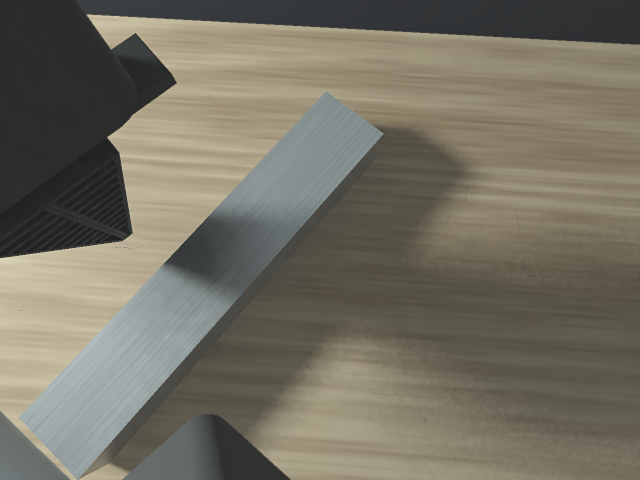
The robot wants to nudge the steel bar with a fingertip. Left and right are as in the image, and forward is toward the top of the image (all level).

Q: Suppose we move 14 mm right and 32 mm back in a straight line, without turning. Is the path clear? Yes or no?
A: No
